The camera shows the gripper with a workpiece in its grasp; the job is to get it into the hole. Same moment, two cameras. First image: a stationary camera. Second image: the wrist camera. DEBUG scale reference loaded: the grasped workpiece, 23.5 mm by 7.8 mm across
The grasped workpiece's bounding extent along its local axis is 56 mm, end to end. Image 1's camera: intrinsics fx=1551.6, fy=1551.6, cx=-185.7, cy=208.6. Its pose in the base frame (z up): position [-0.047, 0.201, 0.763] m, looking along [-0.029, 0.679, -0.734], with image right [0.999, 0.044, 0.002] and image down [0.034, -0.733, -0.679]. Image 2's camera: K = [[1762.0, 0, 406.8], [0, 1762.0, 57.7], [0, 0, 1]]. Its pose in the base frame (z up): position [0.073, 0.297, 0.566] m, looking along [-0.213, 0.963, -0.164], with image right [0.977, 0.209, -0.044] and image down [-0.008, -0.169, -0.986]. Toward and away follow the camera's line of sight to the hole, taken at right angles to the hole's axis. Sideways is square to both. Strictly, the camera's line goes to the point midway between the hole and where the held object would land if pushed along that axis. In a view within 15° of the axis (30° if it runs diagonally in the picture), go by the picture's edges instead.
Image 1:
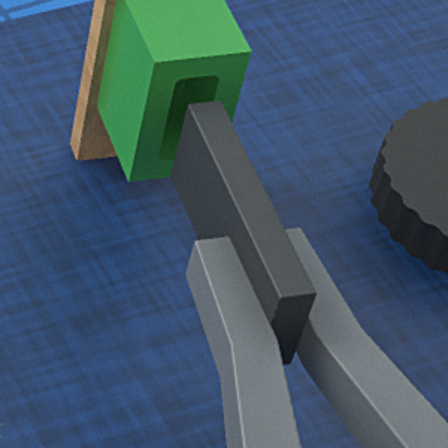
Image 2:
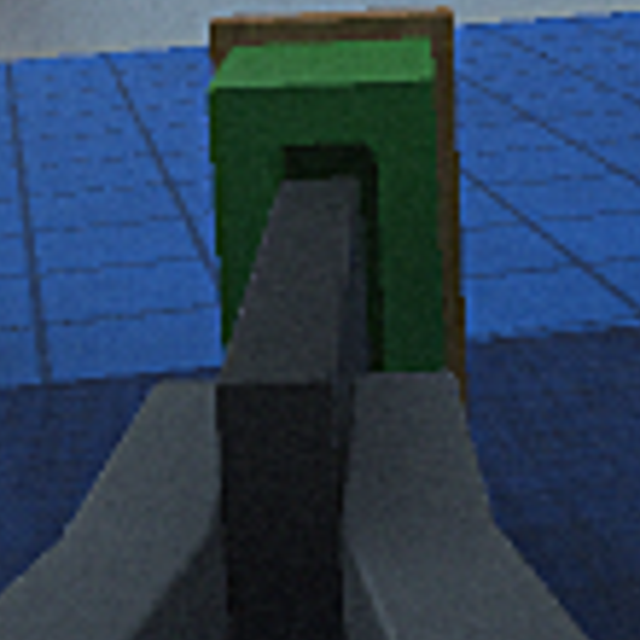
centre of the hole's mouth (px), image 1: [188, 119]
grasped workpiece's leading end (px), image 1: [195, 139]
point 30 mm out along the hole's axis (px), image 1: [233, 213]
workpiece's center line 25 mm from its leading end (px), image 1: [232, 219]
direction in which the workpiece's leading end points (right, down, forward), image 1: [-0.16, -0.72, 0.67]
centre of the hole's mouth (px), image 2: [329, 270]
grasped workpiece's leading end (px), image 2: [325, 296]
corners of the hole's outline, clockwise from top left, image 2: [270, 145], [375, 141], [387, 393], [284, 397]
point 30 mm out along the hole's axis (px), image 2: [313, 372]
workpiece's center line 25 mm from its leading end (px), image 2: [311, 386]
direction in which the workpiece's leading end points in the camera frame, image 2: [0.00, -0.16, 0.99]
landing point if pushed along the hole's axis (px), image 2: [328, 279]
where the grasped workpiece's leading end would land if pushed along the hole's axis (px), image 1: [186, 121]

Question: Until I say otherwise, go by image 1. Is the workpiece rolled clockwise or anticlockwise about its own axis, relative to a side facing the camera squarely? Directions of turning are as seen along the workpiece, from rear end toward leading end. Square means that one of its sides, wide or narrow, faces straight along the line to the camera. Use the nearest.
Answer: clockwise

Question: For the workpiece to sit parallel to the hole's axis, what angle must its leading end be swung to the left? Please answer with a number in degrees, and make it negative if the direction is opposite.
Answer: 0.0

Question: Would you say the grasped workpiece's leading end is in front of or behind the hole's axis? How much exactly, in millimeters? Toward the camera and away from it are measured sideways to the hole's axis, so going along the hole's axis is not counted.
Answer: 1 mm behind
